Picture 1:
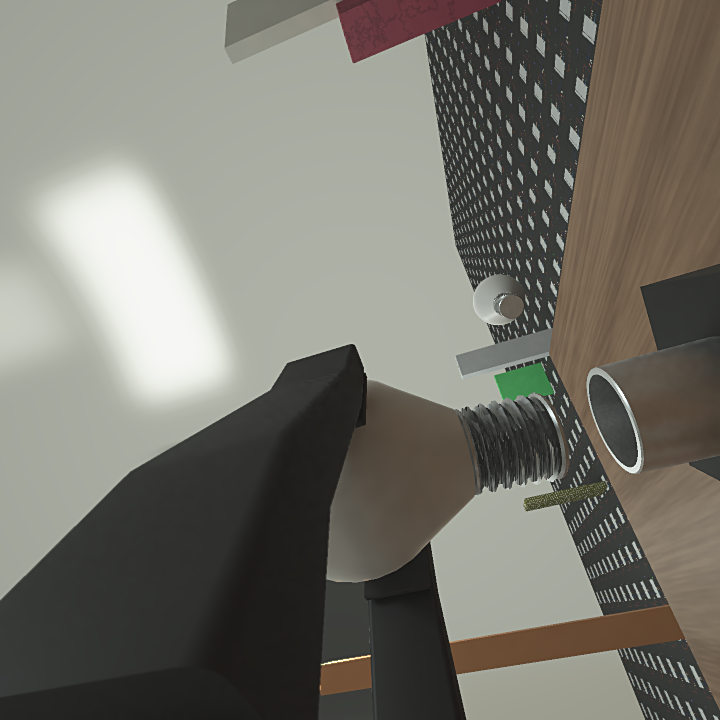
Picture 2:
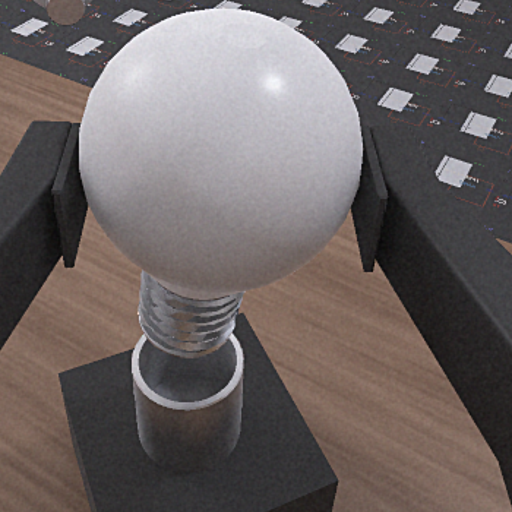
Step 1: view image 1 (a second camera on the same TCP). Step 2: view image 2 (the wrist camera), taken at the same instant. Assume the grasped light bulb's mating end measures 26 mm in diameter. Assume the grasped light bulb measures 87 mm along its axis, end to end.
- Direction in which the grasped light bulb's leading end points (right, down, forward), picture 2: [-0.15, 0.73, 0.67]
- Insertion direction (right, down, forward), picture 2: [-0.01, 0.80, 0.60]
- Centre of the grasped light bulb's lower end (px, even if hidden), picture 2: (186, 316)
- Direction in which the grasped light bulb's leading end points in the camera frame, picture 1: [0.98, -0.20, -0.02]
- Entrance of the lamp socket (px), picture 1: (611, 419)
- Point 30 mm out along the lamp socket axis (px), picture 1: (505, 445)
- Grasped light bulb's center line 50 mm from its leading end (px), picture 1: (381, 467)
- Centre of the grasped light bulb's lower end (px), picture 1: (549, 434)
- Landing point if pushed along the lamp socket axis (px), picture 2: (187, 357)
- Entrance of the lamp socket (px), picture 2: (187, 358)
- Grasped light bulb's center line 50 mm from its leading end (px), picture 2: (213, 182)
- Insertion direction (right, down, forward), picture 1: [0.95, -0.28, -0.17]
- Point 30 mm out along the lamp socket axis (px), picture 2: (185, 283)

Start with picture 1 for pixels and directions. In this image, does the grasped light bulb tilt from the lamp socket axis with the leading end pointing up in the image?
No
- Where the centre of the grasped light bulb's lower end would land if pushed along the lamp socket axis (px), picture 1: (610, 419)

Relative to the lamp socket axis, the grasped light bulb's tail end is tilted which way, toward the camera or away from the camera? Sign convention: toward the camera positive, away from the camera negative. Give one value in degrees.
9.3

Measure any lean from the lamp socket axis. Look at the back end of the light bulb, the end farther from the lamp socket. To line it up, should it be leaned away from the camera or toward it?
Away
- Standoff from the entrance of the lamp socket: 17 mm
